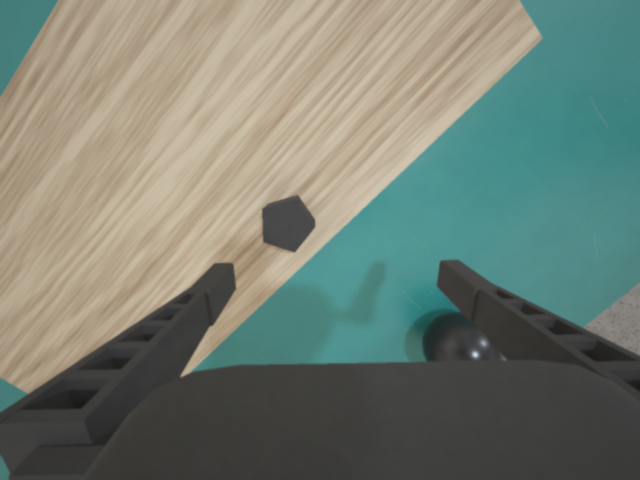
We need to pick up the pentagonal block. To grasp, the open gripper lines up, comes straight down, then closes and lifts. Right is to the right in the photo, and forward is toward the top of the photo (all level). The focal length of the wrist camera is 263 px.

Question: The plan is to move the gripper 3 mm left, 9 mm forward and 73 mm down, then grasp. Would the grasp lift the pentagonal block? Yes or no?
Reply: Yes

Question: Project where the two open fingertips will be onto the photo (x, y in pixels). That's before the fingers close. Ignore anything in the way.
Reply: [257, 225] and [394, 224]
